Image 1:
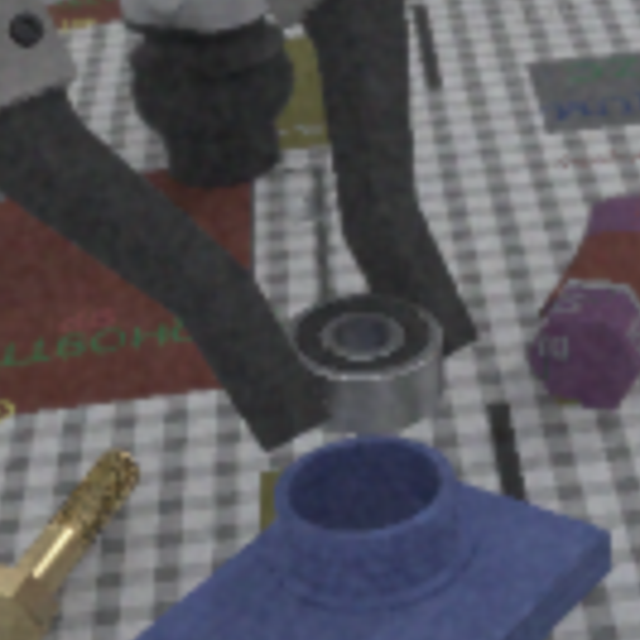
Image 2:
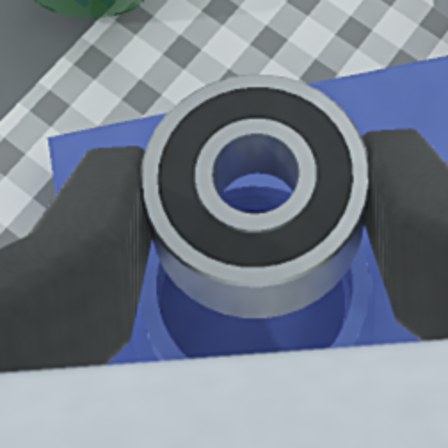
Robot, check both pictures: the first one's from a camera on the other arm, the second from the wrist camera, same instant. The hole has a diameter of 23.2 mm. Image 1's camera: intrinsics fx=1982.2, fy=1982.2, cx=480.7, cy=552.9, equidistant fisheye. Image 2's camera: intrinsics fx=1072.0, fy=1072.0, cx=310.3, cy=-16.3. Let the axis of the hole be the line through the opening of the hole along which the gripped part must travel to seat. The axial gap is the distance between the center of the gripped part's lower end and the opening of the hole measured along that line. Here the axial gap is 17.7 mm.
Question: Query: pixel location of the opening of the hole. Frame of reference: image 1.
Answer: (364, 485)

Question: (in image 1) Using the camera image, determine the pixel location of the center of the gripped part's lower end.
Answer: (363, 390)

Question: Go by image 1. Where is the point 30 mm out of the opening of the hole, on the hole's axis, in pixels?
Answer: (340, 310)

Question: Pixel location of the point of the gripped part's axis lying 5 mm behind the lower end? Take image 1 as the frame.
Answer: (363, 361)

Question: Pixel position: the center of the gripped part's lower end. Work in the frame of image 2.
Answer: (257, 211)

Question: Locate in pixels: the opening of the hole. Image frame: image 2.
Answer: (255, 280)

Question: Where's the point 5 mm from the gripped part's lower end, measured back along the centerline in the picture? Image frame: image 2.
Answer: (256, 191)

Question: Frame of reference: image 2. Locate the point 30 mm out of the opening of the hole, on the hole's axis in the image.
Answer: (263, 199)

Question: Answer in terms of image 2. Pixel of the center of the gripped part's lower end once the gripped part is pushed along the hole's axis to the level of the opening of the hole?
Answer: (253, 257)

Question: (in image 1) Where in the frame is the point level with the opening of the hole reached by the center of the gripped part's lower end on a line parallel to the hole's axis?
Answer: (376, 492)

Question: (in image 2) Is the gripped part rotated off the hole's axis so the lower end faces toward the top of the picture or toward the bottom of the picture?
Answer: down

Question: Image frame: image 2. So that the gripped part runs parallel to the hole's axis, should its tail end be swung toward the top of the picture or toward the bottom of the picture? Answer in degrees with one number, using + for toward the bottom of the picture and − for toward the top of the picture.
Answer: 5

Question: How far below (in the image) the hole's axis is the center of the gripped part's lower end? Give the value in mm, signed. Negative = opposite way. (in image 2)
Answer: -2.7

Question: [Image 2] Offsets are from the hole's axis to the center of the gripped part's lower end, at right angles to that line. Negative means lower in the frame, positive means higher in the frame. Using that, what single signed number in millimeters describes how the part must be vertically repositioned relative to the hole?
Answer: -2.7 mm

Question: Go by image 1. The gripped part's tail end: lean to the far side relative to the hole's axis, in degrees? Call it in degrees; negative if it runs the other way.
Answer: -2

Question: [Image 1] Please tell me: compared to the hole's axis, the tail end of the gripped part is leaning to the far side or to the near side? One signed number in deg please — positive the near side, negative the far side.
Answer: 2
